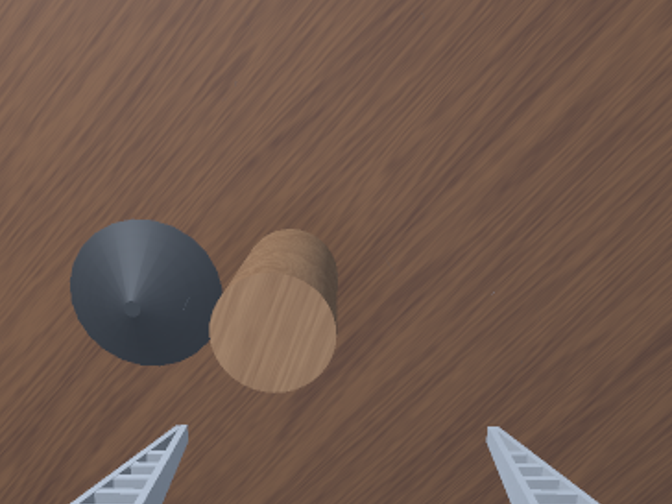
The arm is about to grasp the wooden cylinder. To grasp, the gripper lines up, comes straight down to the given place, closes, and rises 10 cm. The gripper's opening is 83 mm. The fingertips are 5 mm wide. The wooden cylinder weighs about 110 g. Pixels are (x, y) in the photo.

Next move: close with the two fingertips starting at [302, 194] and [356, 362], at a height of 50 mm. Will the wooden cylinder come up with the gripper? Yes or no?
No
